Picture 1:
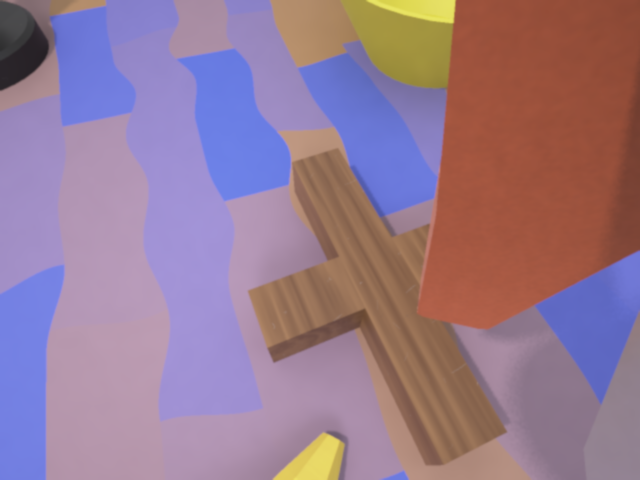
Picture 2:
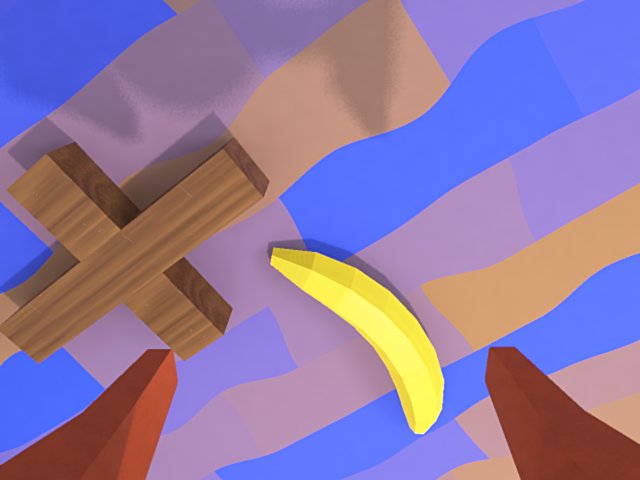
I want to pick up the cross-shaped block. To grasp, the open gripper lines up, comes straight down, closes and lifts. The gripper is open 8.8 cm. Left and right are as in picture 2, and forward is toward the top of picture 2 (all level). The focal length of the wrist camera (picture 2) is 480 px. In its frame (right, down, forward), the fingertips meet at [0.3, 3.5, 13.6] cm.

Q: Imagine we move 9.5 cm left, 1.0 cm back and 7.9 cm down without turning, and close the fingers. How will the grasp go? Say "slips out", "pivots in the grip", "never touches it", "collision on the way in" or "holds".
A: never touches it
